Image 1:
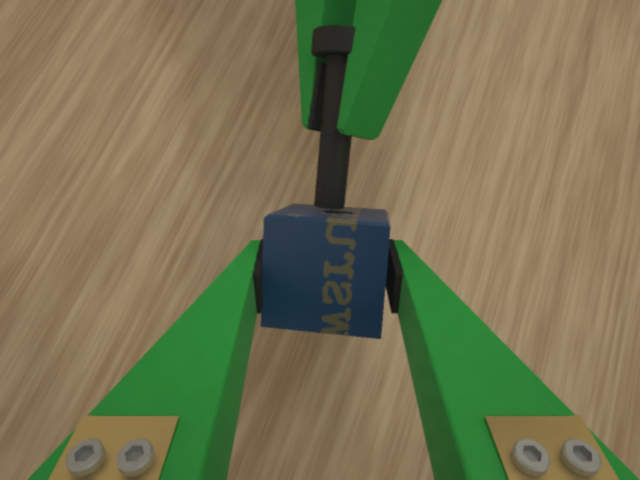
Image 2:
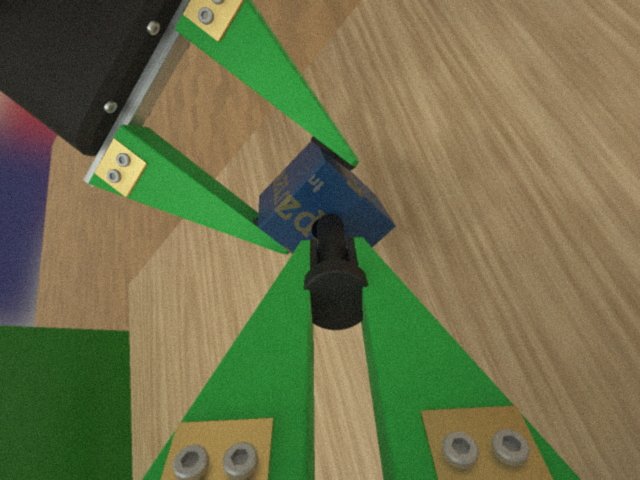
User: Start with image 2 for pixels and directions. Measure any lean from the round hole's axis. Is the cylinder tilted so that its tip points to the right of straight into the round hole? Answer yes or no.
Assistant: yes

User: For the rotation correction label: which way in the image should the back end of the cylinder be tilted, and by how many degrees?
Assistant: Right, 5°

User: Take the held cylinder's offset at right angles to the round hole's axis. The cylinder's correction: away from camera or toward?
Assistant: Away from the camera.

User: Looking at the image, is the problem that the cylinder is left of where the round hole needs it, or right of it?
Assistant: It's right of it.

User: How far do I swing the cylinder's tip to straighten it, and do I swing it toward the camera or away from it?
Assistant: 3°, toward the camera

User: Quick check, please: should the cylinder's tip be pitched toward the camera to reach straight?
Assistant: Yes

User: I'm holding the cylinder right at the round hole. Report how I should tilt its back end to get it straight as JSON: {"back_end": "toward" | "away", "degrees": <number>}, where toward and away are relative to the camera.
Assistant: {"back_end": "away", "degrees": 3}
